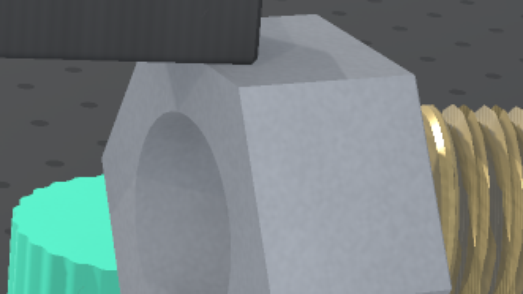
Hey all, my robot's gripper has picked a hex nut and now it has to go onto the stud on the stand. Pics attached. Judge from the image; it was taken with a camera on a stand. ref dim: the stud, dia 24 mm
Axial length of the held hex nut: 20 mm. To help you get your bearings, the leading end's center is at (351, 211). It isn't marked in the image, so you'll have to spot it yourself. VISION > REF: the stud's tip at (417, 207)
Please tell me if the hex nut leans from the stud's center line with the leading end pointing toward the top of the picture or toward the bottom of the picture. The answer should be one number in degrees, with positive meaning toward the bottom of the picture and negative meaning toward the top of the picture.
-6
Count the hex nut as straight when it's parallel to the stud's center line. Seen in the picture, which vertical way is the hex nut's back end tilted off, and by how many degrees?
Down, 6°
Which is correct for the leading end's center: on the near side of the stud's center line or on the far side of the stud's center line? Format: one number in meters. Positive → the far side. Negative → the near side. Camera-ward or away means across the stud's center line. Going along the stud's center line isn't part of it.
-0.0072
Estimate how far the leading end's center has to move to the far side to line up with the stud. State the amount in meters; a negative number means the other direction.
0.0072
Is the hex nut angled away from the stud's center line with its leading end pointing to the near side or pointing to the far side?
Far side
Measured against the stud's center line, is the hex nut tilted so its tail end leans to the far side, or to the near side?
Near side
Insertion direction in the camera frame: [0.99, 0.04, 0.13]
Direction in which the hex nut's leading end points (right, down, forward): [0.92, -0.03, 0.39]
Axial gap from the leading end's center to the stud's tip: 0.0092 m
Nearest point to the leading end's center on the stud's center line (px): (336, 205)
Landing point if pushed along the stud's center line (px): (433, 213)
